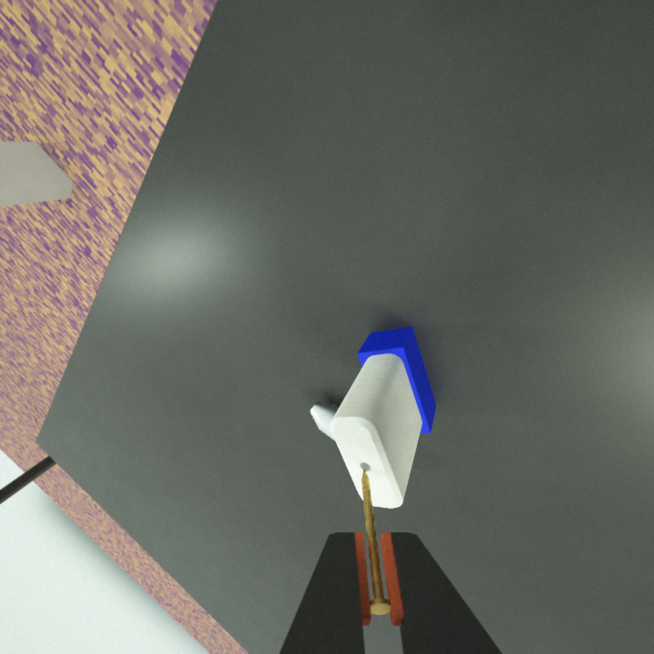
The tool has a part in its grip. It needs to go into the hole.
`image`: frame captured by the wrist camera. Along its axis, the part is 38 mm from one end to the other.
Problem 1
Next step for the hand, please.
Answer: Swing the part's back end 23° left and 5° farther from the camera, pivoting on its tip. Move the part 1.2 mm closer to the camera. Then push it straight in.
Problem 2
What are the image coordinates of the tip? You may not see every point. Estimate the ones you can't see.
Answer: (364, 469)
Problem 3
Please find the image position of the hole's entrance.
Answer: (365, 466)
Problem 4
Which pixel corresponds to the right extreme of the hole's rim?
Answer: (371, 469)
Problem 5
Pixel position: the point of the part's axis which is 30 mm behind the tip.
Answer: (375, 571)
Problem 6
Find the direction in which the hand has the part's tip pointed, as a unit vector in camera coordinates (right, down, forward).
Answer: [0.00, -0.48, 0.88]
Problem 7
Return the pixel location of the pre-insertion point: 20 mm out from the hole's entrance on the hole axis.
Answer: (343, 522)
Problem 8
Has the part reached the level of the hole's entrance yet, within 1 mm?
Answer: yes
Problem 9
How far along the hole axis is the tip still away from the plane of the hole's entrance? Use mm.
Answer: 0.2 mm
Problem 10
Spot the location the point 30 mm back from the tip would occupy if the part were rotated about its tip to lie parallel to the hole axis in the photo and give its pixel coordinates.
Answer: (328, 560)
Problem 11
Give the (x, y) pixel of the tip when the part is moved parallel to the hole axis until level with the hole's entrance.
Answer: (364, 469)
